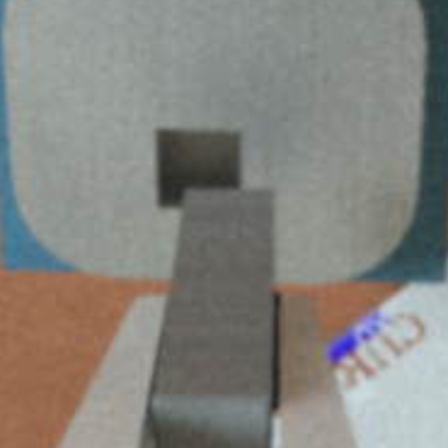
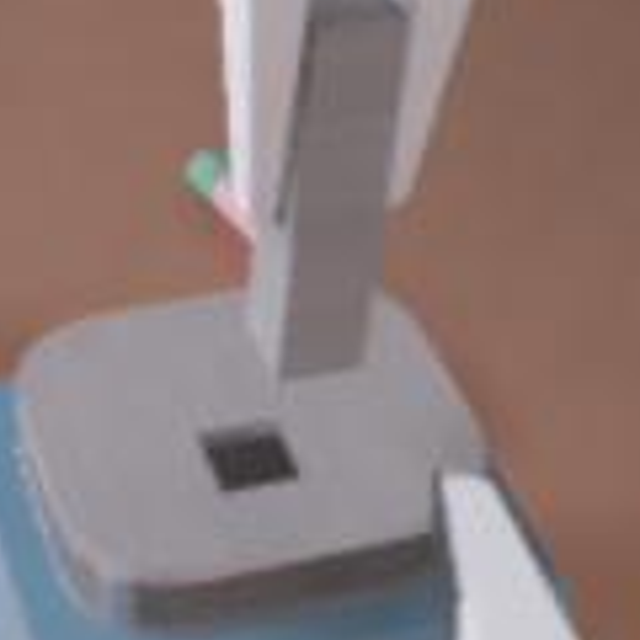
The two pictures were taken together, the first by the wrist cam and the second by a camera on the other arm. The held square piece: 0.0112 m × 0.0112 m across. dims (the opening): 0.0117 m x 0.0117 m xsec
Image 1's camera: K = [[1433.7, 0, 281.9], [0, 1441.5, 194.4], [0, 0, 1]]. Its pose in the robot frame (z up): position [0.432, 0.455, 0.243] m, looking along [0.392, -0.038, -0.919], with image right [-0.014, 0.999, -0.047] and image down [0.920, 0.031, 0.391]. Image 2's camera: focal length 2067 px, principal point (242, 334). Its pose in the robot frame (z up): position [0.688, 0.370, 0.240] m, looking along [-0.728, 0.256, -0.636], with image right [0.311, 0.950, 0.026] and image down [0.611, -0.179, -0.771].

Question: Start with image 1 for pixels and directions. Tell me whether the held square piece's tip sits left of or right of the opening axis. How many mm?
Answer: 5.9 mm right
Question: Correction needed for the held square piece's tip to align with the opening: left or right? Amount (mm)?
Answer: 5.9 mm left
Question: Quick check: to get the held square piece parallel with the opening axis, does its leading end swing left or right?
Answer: right
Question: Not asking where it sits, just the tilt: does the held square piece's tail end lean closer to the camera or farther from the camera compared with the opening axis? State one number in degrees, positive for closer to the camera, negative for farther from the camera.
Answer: 0
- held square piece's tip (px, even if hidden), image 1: (231, 227)
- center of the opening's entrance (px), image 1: (198, 170)
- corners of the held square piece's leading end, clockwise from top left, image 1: (190, 190), (270, 190), (271, 263), (192, 263)
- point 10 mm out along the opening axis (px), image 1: (191, 199)
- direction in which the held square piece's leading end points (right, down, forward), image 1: [0.00, -0.41, 0.91]
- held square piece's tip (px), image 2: (303, 349)
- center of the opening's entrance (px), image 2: (252, 455)
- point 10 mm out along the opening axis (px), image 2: (254, 395)
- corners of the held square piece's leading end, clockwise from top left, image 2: (250, 330), (327, 318), (356, 369), (278, 382)
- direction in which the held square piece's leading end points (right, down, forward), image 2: [-0.07, 0.77, 0.63]
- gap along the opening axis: 16.7 mm
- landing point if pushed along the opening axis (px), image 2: (297, 450)
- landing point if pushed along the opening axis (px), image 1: (240, 176)
